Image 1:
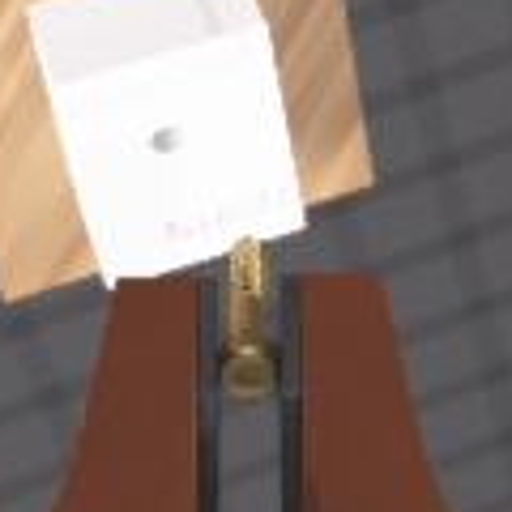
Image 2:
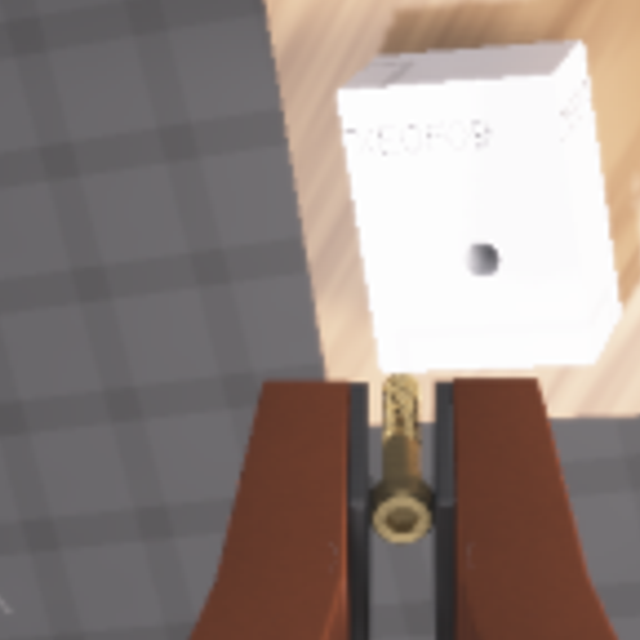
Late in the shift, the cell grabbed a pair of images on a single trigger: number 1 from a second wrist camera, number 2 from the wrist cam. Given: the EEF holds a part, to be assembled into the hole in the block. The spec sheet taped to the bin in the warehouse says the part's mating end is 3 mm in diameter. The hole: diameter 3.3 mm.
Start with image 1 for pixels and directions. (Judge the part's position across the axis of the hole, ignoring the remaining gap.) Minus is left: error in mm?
3 mm

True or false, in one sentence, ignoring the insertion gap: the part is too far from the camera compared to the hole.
False, it is not too far from the camera.

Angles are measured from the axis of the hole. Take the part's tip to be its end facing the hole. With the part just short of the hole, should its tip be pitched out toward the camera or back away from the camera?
Out toward the camera

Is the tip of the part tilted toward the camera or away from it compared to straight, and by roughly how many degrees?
Away from the camera, 15°

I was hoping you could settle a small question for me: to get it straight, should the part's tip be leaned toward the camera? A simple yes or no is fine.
Yes

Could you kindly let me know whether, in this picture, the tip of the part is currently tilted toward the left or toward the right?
The tip is tilted toward the right.

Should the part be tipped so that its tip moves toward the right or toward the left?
Its tip should move toward the left.

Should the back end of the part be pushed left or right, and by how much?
Right, 12°
